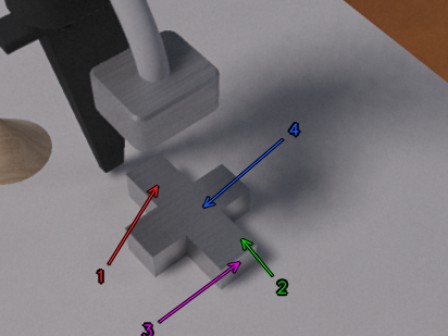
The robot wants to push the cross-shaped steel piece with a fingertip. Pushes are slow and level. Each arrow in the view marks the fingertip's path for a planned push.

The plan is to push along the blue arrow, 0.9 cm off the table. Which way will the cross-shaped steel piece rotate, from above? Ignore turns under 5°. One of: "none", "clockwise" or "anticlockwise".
none
